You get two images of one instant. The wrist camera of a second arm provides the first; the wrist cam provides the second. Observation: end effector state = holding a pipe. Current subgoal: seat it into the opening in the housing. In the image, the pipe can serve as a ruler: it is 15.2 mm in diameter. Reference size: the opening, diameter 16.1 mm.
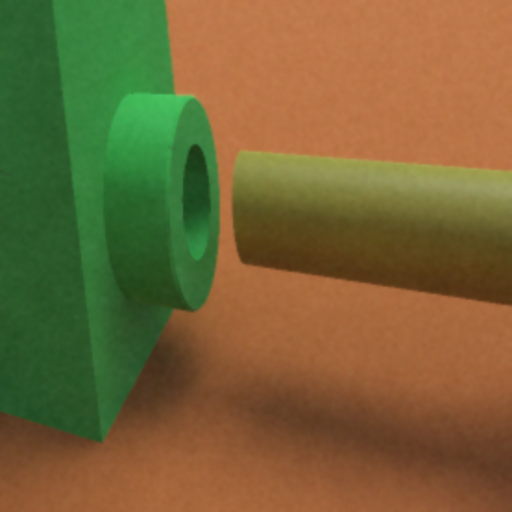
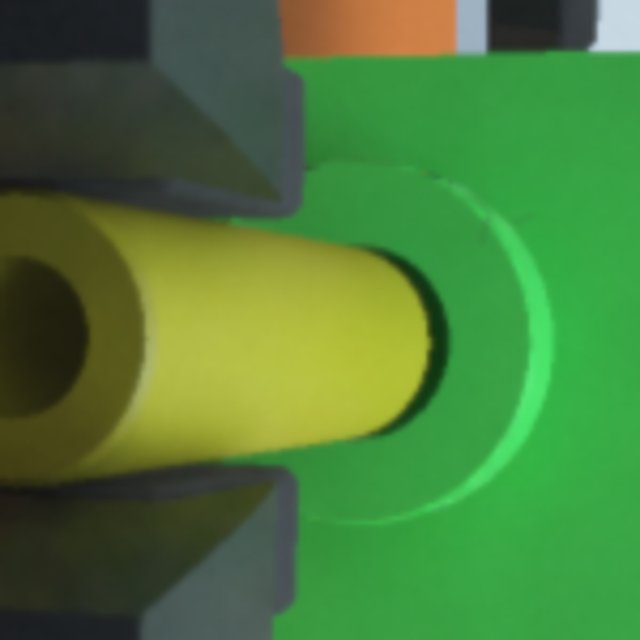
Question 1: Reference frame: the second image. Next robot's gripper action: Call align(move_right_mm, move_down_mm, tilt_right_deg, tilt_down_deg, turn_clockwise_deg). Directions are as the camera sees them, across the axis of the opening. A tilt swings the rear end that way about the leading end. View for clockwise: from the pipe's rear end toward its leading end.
align(0.1, 0.0, 0, 0, 0)
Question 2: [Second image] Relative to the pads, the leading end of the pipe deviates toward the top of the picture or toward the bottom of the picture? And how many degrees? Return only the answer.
0°
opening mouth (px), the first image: [197, 201]
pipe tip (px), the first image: [243, 206]
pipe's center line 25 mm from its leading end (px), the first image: [484, 234]
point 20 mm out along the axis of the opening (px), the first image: [371, 221]
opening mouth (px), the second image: [353, 342]
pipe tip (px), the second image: [333, 342]
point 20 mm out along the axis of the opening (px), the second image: [282, 340]
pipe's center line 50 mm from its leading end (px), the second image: [96, 338]
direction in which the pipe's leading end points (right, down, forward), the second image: [0.27, -0.01, 0.96]
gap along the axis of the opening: 5.8 mm
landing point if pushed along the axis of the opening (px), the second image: [352, 342]
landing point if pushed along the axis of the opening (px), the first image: [197, 201]
